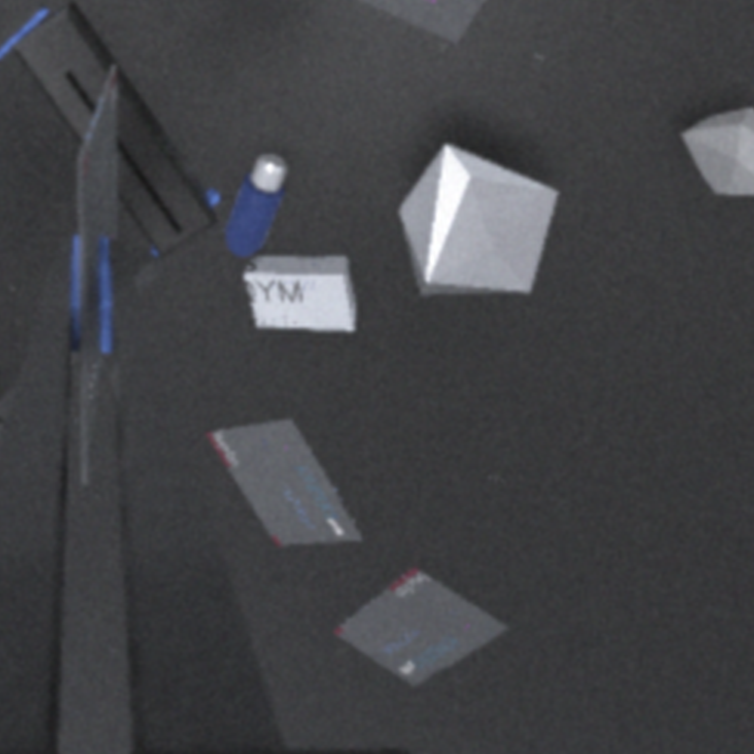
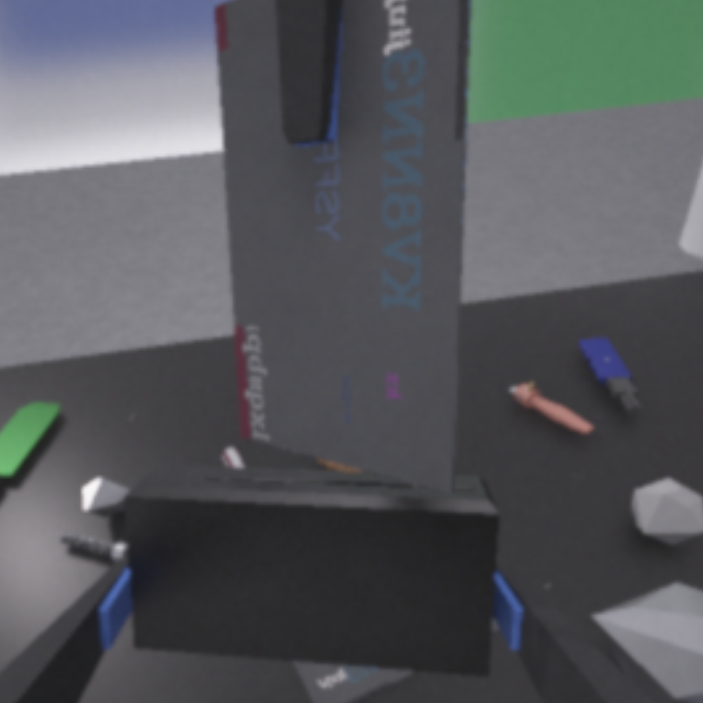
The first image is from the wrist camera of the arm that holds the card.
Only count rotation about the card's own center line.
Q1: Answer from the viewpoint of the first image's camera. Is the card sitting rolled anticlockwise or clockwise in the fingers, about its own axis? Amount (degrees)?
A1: 0°

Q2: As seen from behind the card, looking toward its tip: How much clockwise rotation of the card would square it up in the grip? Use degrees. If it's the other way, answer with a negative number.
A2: 0
